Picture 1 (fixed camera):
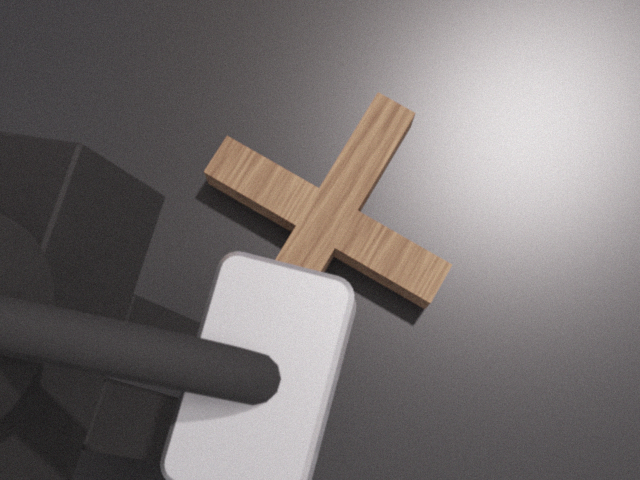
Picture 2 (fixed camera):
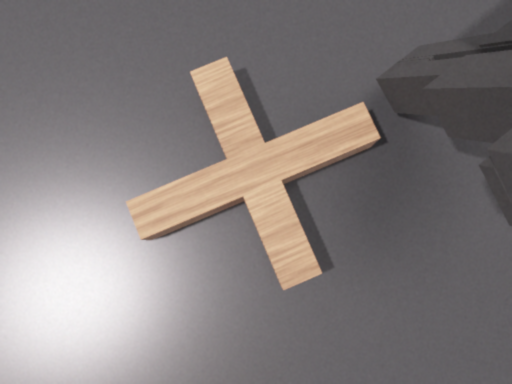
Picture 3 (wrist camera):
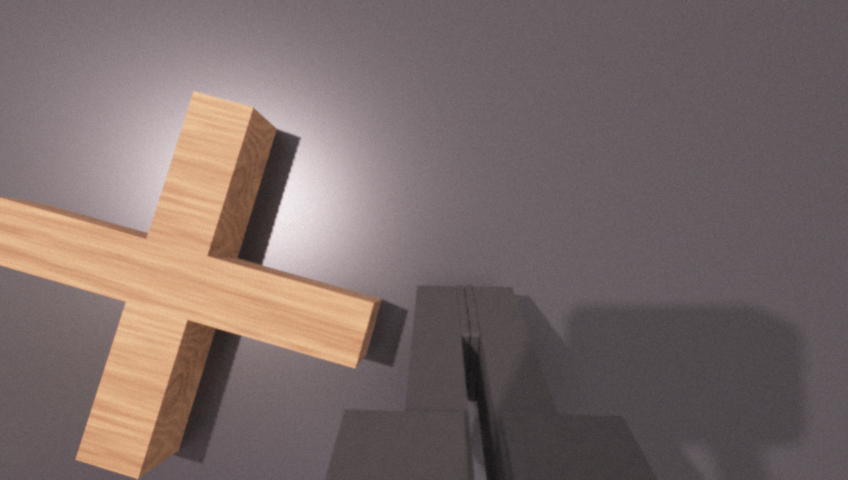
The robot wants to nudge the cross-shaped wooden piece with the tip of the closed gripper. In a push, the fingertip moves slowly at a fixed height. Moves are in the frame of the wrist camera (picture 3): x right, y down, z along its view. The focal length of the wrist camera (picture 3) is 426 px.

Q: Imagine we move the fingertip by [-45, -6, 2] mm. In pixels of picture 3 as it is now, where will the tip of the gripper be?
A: [318, 294]

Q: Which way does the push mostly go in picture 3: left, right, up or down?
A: left

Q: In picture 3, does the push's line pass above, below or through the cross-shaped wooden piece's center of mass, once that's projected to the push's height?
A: Through it

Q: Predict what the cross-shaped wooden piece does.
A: It slides along with almost no turn.
